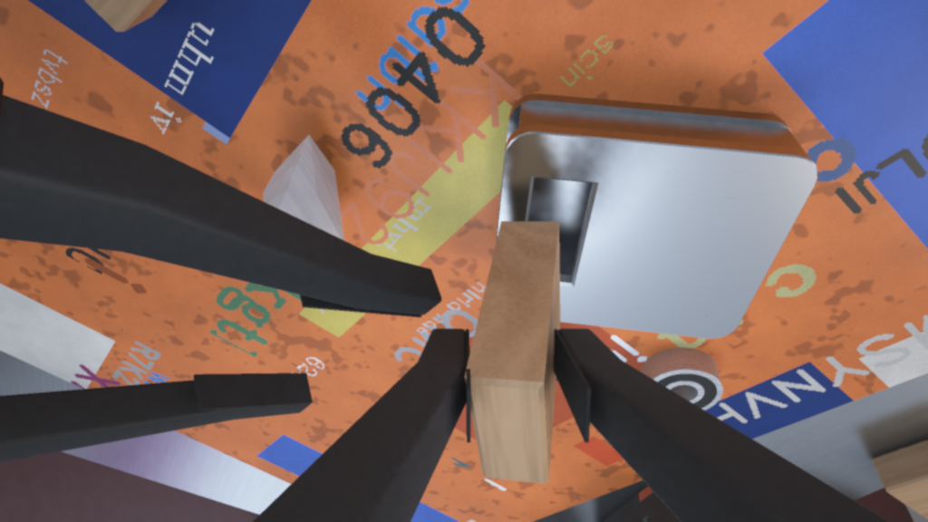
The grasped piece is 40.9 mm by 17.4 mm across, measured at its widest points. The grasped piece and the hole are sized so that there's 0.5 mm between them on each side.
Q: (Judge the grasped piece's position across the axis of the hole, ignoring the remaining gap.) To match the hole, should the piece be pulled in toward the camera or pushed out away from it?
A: Pulled in
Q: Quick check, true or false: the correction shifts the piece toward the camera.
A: True
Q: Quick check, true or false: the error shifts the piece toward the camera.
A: False
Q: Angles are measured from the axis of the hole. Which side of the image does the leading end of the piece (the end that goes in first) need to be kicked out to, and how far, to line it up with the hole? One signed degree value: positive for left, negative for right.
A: 4°
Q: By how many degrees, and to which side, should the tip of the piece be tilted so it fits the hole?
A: 4° to the left
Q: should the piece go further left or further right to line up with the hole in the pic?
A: further right
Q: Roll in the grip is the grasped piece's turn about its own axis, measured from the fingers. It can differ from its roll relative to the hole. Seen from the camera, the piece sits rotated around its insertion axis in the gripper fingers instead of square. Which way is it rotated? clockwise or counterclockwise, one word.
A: counterclockwise
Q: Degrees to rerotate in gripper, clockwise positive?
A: +7°
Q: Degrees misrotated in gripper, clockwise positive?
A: -7°
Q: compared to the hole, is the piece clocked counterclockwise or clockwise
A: counterclockwise
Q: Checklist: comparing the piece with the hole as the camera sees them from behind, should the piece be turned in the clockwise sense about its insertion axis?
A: Yes
